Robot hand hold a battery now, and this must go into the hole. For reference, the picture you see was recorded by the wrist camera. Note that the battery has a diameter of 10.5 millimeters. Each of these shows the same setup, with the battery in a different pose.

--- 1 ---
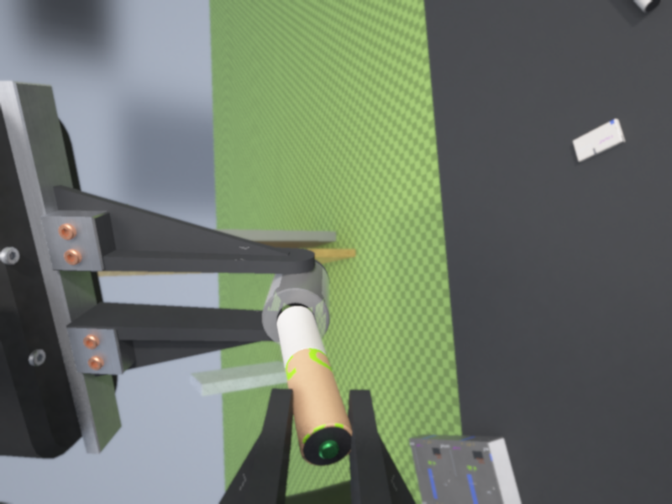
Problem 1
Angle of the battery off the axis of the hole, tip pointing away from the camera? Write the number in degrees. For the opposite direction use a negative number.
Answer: -2

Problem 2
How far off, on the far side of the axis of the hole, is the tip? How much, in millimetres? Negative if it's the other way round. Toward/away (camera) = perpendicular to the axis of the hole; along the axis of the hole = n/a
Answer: 0.0

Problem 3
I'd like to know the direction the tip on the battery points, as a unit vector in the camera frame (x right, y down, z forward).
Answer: [-0.22, -0.37, 0.90]

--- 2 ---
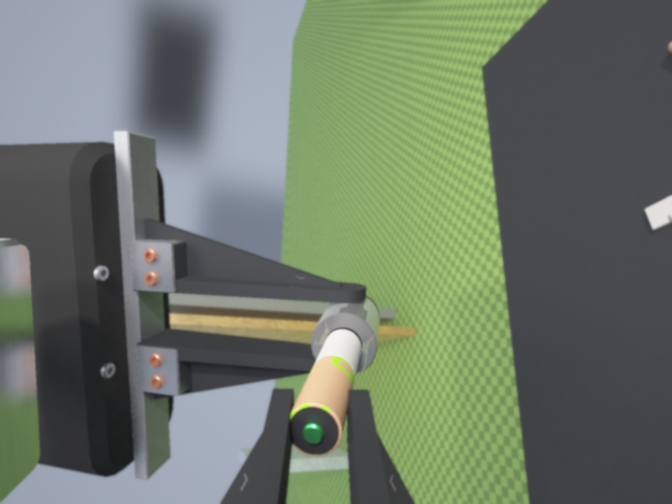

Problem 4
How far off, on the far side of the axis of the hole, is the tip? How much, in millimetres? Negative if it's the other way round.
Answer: 0.0

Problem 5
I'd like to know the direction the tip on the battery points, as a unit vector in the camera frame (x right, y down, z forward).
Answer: [0.14, -0.13, 0.98]

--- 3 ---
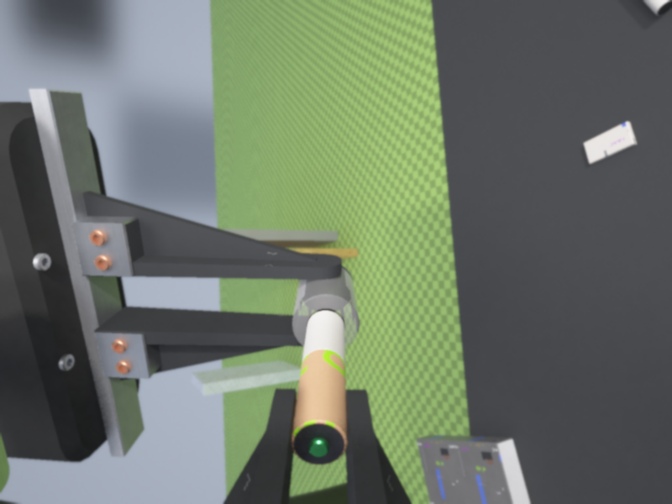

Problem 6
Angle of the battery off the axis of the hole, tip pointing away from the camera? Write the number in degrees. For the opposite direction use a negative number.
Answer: 0

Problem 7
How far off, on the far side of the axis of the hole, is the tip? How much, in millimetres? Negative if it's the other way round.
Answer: -0.1

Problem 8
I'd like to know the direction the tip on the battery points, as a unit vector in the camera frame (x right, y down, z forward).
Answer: [0.01, -0.32, 0.95]

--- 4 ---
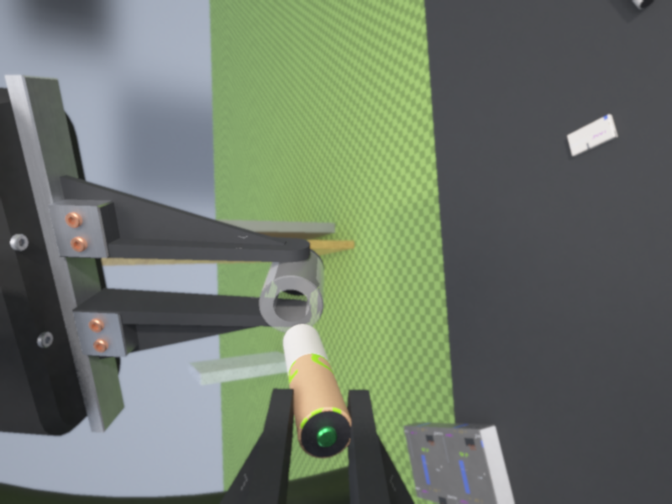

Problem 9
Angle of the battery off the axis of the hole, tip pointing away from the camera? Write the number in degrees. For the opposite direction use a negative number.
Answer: +10

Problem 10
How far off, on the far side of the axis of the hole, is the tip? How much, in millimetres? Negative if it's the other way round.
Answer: +6.5

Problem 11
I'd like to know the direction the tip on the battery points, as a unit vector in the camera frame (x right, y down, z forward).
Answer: [-0.18, -0.18, 0.97]

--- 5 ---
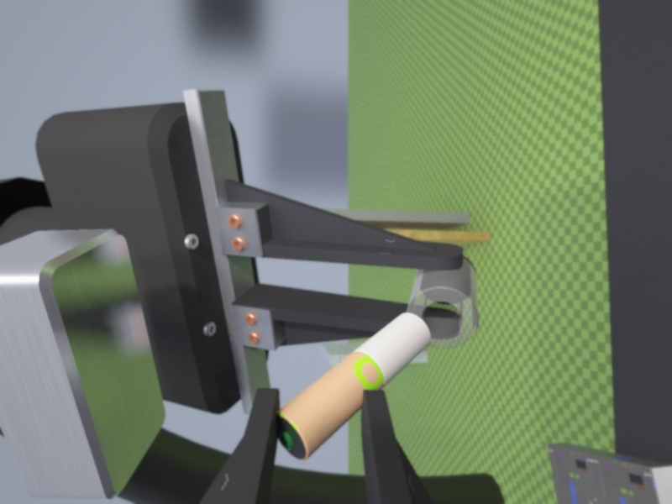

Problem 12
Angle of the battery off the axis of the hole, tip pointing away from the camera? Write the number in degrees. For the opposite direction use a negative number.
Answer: -7

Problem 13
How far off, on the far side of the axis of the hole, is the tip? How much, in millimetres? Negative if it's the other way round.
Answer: +0.5

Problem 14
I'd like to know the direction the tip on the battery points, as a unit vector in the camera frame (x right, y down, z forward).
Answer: [0.68, -0.35, 0.65]

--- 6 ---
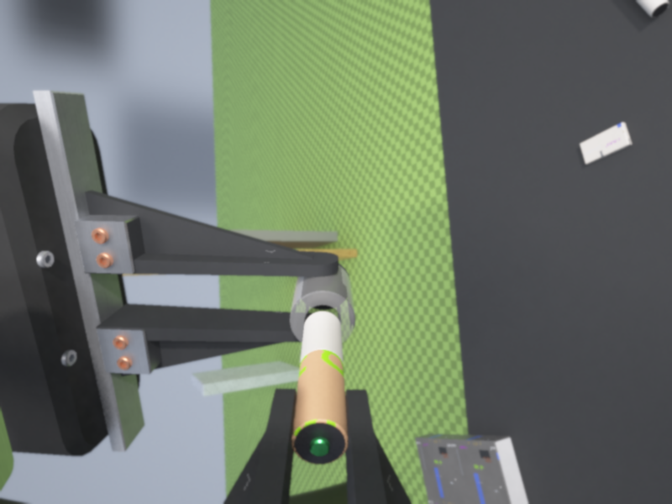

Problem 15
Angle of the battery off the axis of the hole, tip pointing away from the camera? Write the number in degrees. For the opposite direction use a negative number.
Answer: 0

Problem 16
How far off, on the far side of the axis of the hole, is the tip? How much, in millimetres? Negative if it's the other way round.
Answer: 0.0

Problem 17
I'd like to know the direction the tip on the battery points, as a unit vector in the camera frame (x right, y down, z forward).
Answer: [-0.02, -0.32, 0.95]

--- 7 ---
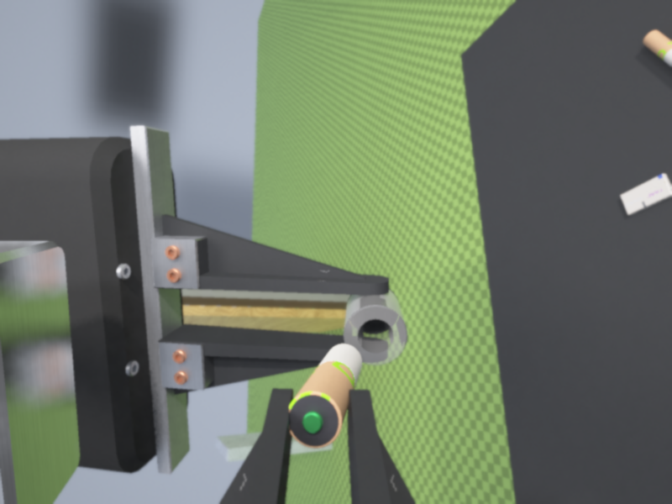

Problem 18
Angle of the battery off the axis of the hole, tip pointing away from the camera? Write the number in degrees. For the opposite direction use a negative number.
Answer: +11

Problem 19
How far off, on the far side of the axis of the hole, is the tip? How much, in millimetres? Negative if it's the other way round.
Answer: +5.3

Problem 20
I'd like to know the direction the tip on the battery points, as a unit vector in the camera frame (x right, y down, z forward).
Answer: [0.15, 0.02, 0.99]
